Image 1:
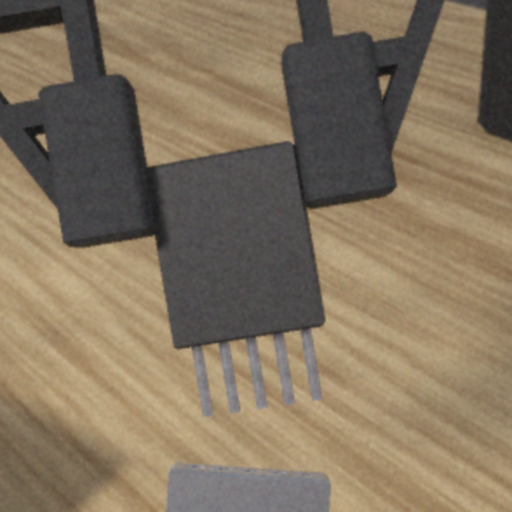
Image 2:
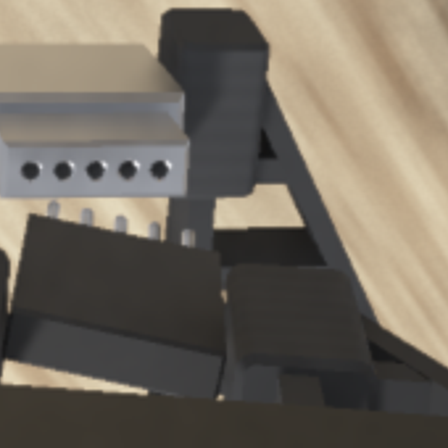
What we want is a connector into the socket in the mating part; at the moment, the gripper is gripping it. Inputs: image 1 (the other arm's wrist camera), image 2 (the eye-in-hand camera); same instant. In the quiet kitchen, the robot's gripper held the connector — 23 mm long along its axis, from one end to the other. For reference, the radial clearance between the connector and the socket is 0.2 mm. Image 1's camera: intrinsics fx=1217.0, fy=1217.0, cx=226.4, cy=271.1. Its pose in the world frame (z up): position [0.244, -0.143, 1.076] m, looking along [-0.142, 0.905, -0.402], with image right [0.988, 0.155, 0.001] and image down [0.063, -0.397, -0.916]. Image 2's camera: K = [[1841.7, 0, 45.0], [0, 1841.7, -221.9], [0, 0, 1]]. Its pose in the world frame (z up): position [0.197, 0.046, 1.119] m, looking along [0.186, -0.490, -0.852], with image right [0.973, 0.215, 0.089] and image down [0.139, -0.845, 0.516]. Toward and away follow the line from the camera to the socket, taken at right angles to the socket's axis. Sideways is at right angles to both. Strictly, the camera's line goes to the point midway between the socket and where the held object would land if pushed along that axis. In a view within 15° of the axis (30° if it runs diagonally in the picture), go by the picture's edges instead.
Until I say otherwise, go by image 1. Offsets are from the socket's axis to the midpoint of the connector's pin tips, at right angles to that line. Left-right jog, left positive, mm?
1 mm
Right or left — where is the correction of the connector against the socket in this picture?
Left
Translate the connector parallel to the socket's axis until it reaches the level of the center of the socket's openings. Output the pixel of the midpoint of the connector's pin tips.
(258, 474)
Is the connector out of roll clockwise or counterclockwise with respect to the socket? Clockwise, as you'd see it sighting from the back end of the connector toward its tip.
clockwise
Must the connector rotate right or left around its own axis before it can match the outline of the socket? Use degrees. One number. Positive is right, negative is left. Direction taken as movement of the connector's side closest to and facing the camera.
8
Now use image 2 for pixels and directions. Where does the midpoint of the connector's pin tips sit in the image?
(120, 221)
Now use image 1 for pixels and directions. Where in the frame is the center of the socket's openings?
(250, 470)
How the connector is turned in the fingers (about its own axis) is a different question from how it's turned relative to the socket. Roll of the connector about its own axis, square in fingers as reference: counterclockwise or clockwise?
clockwise
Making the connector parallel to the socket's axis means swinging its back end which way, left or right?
right
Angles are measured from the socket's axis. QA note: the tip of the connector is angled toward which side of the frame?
Right
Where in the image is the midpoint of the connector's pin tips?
(262, 408)
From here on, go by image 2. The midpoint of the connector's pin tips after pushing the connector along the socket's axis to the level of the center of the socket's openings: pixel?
(104, 193)
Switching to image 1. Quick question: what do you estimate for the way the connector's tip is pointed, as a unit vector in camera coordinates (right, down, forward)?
[0.17, 0.99, 0.00]
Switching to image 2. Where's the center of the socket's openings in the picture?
(96, 170)
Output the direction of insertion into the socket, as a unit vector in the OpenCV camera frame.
[-0.17, -0.12, 0.98]
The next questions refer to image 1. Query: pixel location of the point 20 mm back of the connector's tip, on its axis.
(226, 191)
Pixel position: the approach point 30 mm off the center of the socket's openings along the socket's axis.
(271, 146)
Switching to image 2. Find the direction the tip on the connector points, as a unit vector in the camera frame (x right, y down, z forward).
[0.06, -0.12, 0.99]
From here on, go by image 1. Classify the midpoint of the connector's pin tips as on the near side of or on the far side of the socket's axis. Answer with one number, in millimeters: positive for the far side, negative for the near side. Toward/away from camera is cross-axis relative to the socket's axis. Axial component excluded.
-2
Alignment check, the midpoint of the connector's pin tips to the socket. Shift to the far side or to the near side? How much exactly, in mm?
far side, 2 mm
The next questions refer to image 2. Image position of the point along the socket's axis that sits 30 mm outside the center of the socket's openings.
(192, 331)
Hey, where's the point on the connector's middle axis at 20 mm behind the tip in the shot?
(114, 334)
